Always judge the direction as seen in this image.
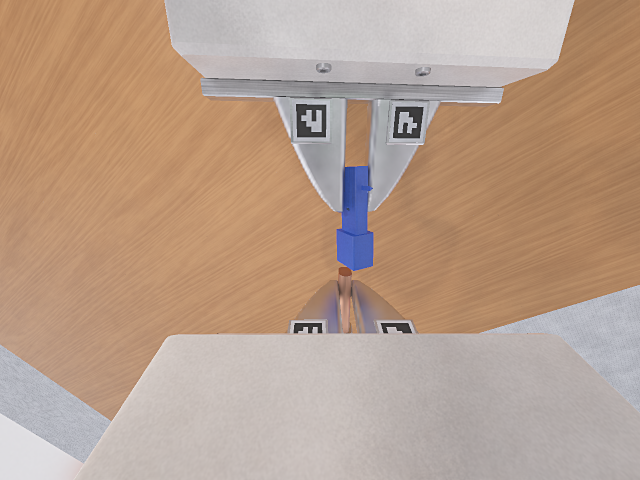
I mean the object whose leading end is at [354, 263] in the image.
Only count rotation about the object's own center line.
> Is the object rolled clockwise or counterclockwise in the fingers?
counterclockwise
